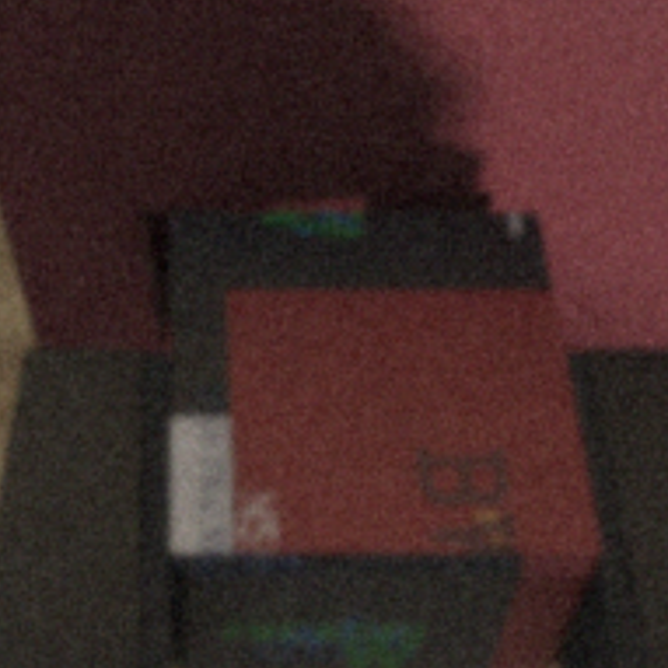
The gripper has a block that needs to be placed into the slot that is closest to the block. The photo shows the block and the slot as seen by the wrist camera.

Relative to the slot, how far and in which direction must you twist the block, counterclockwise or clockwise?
Twist it 7° counterclockwise.
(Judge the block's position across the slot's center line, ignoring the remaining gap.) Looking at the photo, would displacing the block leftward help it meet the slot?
Yes
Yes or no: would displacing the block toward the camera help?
No
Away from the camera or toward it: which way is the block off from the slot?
toward
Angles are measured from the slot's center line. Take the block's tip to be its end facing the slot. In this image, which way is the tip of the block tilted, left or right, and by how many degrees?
Left, 2 degrees
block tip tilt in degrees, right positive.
-2
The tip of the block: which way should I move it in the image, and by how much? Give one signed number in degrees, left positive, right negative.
-2°
